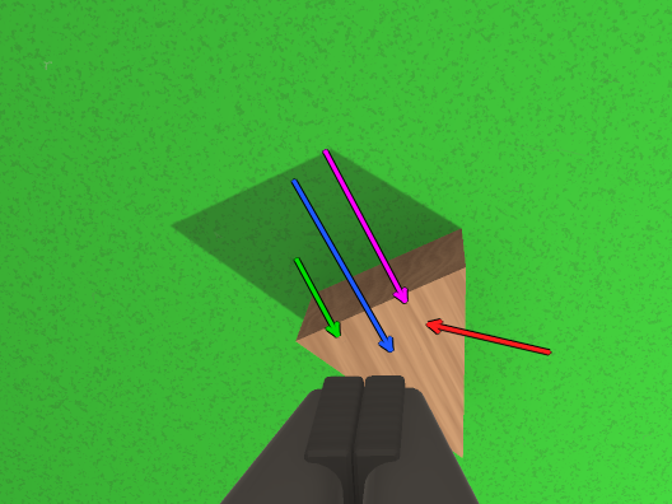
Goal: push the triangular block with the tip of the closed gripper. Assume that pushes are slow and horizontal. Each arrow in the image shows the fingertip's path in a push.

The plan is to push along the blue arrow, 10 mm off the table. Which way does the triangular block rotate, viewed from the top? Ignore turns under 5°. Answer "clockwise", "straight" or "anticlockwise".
anticlockwise
